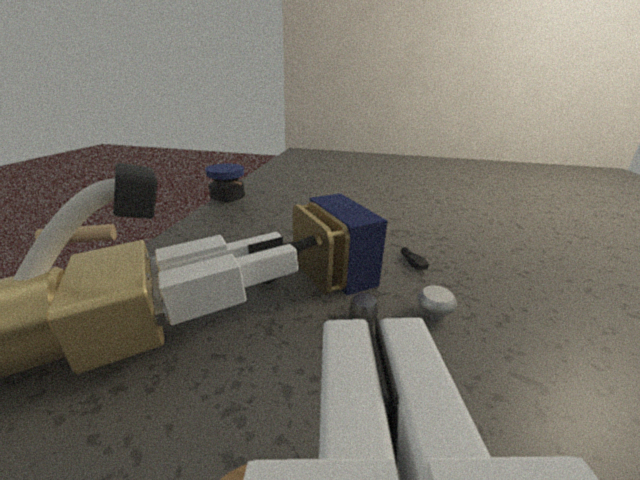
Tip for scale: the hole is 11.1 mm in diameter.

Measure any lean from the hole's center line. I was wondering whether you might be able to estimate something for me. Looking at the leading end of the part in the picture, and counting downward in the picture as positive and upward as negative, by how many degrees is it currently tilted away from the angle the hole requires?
-10°
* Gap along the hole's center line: 1.6 mm

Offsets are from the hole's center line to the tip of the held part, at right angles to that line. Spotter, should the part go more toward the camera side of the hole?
Yes
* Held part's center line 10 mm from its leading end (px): (304, 244)
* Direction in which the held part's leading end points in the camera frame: [0.87, -0.36, 0.34]
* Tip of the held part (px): (313, 240)
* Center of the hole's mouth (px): (319, 239)
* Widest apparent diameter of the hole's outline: 13 px
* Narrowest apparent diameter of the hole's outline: 5 px
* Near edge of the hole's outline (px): (321, 238)
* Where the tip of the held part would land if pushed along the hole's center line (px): (315, 239)
